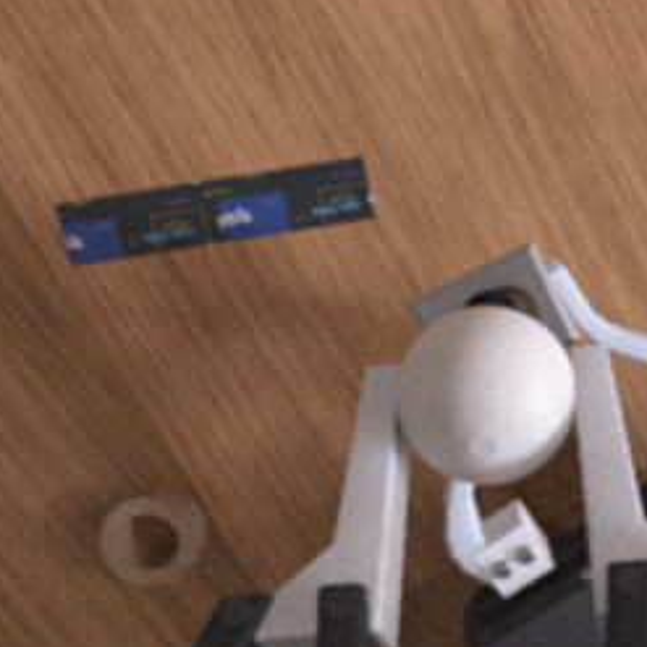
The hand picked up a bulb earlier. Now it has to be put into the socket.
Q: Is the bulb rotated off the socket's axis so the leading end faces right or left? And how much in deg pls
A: Right, 1°
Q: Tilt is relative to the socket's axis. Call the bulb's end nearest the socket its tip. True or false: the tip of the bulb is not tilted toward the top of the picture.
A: False
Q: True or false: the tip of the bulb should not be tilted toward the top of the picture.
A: True
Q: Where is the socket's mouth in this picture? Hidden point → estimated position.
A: x=508, y=316
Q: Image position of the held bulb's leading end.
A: x=493, y=317
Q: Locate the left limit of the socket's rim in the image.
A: x=477, y=316
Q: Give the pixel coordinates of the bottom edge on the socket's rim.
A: x=508, y=346
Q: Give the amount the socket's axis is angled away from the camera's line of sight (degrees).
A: 1°
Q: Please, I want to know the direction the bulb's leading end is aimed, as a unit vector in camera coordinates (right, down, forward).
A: [0.00, -0.47, 0.88]
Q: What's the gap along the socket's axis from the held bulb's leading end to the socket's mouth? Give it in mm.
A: Hard to tell from nearly end-on: probably 7 to 26 mm. A look from the side would settle it.
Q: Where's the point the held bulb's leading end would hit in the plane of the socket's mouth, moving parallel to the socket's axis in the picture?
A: x=495, y=317
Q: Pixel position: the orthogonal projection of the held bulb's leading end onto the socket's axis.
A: x=507, y=316
